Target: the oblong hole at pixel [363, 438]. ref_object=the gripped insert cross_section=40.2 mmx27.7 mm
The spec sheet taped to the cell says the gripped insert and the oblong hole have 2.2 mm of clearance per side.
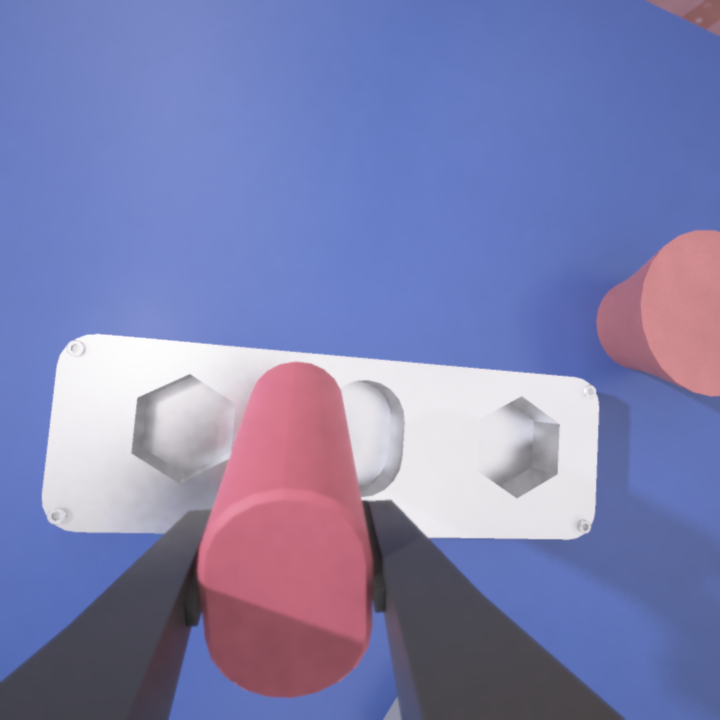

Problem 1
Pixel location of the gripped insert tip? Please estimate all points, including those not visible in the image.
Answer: (297, 424)

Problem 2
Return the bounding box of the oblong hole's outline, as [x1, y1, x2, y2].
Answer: [321, 380, 404, 496]

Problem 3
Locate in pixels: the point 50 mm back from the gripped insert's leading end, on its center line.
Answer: (292, 517)

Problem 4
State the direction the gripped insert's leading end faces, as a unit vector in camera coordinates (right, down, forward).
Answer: [-0.09, -0.26, 0.96]

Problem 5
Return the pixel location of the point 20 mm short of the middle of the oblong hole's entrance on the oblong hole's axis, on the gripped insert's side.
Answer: (376, 443)

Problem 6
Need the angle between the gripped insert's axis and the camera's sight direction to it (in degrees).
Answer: 22°

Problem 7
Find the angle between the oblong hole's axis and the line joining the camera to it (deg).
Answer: 14°

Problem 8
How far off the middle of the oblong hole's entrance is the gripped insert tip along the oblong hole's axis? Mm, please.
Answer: Hard to tell from nearly end-on: probably 31 to 52 mm. A look from the side would help.

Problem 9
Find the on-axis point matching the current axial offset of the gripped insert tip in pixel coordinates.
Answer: (390, 448)

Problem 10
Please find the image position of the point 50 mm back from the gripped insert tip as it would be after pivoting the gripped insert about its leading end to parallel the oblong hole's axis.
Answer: (322, 440)

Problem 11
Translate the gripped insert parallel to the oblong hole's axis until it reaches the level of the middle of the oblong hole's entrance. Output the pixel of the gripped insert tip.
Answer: (287, 418)

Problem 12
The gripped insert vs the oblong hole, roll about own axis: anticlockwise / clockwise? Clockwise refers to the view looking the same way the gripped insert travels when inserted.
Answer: anticlockwise

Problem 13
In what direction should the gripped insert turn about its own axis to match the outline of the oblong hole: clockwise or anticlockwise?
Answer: clockwise

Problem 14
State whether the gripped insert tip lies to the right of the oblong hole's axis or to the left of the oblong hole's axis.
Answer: left

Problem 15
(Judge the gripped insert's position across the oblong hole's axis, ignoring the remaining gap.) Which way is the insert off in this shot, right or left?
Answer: It's off to the left.

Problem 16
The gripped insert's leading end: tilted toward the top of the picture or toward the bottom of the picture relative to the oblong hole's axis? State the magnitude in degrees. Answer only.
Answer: up, 19°

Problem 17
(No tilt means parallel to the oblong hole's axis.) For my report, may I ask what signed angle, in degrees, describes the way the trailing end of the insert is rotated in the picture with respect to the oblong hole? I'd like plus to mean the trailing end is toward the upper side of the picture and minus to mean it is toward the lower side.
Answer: -19°

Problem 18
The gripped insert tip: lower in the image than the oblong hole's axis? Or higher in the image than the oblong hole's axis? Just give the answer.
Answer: higher

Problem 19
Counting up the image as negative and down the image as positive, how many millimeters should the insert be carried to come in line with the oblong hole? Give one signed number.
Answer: +7.9 mm

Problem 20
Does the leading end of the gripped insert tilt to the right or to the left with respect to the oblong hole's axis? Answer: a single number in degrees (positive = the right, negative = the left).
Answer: 7
